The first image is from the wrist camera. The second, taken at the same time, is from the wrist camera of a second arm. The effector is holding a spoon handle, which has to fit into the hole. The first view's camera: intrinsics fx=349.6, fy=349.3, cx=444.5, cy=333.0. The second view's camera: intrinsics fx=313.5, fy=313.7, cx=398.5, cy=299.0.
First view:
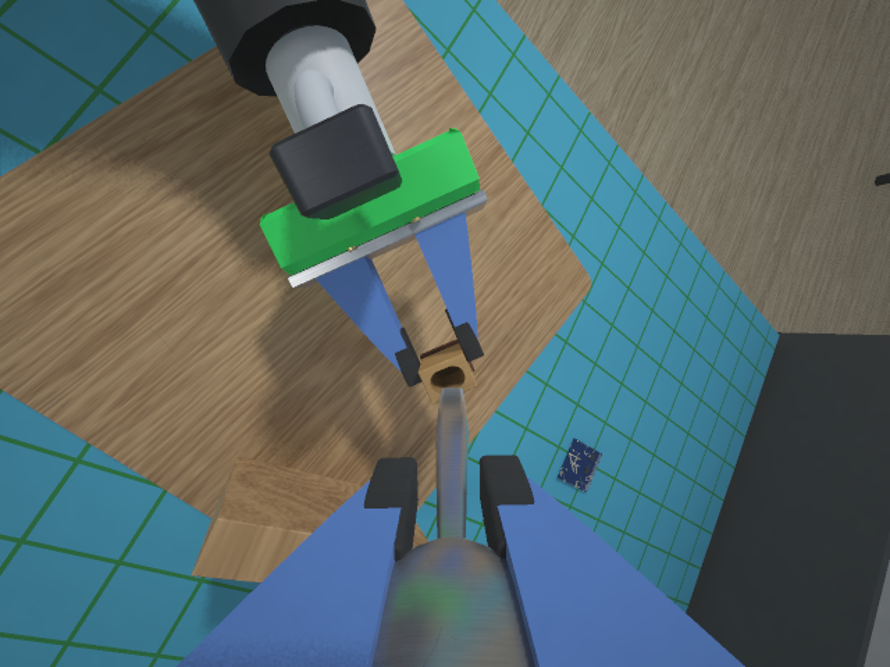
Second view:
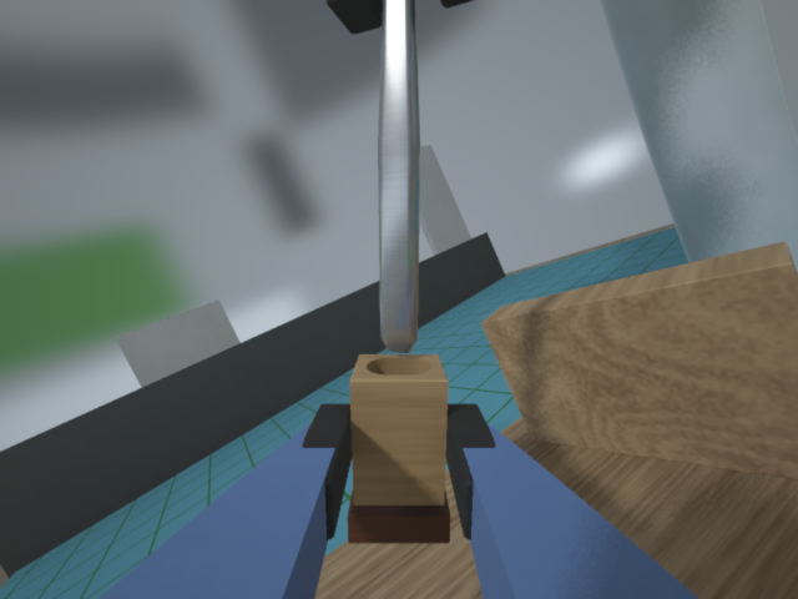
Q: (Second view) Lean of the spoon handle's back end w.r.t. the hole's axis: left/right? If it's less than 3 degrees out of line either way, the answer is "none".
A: none
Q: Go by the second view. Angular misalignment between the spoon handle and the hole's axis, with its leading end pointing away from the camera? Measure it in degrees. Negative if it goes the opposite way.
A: +2.6
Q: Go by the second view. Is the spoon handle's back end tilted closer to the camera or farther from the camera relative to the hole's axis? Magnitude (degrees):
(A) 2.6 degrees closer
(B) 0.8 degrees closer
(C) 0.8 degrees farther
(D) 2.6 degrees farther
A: A
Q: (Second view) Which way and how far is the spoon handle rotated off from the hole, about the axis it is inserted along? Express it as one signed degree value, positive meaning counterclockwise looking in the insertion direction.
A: -22.0°
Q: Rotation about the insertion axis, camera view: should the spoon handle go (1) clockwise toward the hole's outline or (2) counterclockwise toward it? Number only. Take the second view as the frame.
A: 2
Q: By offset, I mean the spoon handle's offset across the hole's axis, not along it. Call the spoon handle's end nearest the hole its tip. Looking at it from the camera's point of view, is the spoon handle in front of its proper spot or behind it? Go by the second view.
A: behind
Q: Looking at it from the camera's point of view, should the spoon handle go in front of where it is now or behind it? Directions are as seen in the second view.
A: front
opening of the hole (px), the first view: (447, 379)
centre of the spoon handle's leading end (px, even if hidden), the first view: (452, 390)
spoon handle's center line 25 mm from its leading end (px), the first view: (452, 405)
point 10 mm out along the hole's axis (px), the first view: (447, 385)
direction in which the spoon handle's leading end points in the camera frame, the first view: [0.02, -0.08, 1.00]
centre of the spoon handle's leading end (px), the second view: (398, 350)
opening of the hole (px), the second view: (399, 365)
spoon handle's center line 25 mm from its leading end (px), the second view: (398, 265)
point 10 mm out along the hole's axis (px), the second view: (399, 331)
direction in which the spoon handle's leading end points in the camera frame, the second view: [0.00, 0.97, 0.23]
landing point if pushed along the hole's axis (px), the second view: (398, 358)
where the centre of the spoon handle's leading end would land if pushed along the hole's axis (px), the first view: (452, 389)
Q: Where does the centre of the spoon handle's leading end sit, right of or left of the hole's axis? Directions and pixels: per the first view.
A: right
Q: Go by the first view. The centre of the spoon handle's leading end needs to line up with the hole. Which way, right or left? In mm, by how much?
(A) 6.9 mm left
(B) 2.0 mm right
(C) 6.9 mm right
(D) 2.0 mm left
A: D
